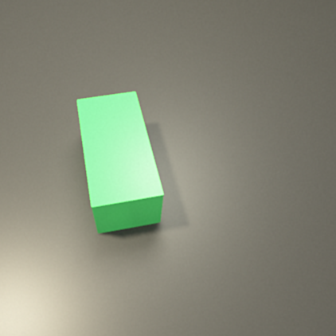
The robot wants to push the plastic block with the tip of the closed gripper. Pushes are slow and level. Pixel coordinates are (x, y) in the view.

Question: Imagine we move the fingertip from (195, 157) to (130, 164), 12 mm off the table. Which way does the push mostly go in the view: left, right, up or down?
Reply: left

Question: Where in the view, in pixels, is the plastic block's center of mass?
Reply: (117, 159)

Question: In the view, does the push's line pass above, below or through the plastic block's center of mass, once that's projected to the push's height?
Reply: Through it

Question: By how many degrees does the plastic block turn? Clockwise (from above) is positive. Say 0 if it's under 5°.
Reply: 0
